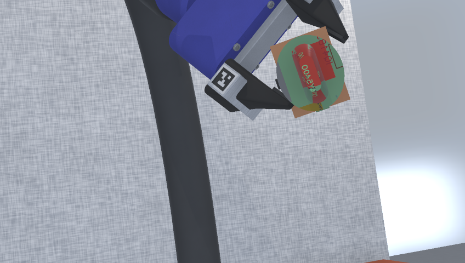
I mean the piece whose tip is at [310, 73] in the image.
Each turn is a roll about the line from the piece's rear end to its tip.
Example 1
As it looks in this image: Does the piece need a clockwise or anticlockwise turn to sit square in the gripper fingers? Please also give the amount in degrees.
31.8° anticlockwise
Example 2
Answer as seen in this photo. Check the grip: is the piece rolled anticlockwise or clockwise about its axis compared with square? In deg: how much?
31.8° clockwise
